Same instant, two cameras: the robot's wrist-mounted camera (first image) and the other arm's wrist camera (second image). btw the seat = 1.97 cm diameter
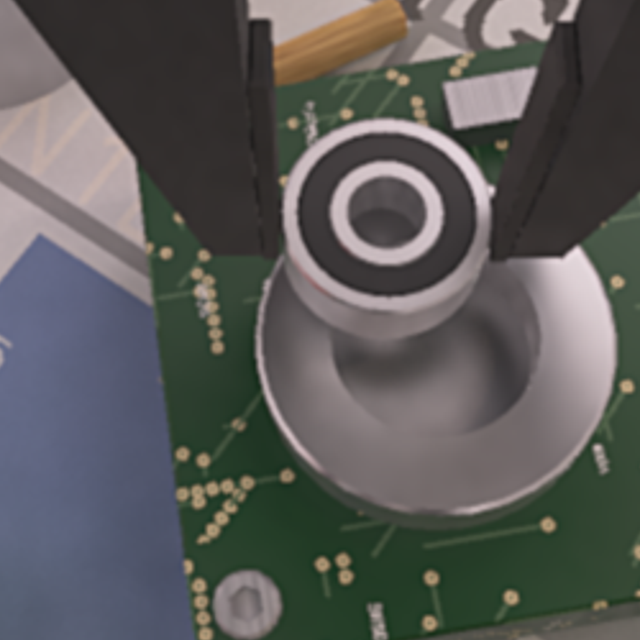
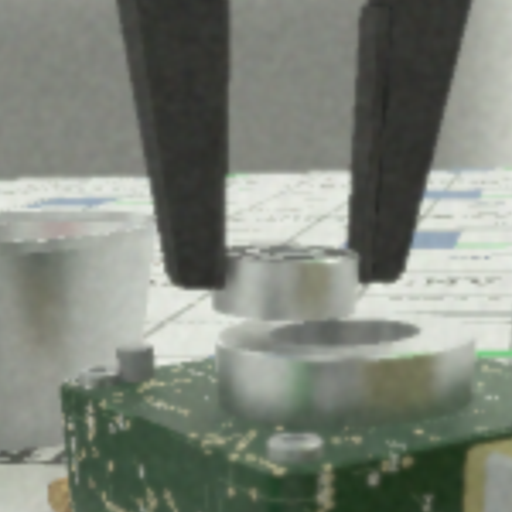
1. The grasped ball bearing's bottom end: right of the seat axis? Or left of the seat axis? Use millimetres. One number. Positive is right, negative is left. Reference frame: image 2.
-7.9
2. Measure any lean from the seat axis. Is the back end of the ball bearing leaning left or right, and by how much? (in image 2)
Right, 3.1°
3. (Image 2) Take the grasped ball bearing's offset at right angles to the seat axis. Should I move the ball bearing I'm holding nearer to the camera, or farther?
I should move it nearer.
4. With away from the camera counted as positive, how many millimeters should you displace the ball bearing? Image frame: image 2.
-5.7 mm
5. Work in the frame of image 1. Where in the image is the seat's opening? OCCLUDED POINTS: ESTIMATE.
[434, 334]
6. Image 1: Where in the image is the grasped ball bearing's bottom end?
[382, 242]
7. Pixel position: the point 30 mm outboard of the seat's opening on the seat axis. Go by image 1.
[455, 197]
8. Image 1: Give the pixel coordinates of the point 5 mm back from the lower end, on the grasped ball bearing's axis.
[385, 222]
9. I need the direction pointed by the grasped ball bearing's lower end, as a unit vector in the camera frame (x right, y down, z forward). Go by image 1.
[0.01, 0.37, 0.93]
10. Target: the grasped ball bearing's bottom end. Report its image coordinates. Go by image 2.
[283, 309]
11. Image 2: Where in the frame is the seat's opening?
[344, 331]
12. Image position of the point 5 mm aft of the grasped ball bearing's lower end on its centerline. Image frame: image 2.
[285, 269]
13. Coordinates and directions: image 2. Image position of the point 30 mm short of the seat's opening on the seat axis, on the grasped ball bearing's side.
[346, 69]
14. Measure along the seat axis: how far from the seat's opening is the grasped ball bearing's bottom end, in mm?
2.1 mm
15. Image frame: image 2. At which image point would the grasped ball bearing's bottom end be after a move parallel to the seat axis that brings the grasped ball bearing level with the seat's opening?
[284, 325]
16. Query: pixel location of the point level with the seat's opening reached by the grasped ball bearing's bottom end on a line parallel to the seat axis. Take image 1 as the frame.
[381, 251]
